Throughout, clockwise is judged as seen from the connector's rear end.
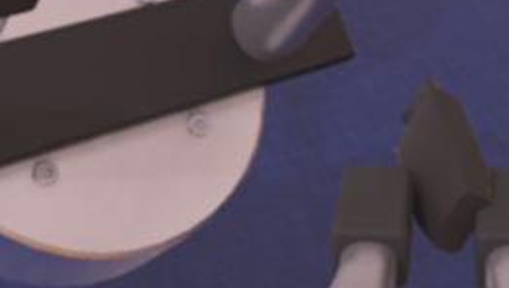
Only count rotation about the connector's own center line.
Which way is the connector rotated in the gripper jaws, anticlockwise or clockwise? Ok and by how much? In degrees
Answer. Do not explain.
Clockwise, 29°
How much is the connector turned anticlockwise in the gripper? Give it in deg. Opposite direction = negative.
-29
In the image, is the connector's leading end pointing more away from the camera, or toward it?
Away
